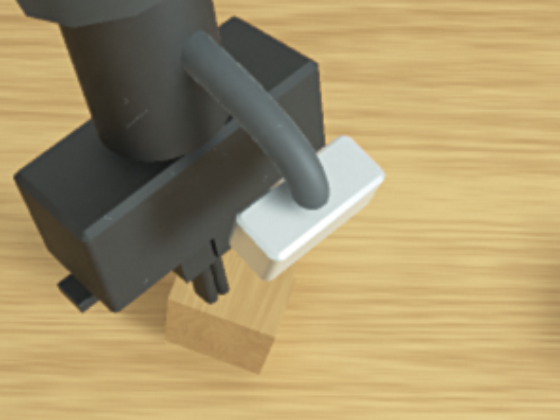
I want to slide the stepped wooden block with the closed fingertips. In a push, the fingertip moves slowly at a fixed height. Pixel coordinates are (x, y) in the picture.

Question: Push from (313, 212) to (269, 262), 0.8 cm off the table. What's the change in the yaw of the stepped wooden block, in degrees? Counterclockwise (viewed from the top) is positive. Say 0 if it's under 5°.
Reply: 0
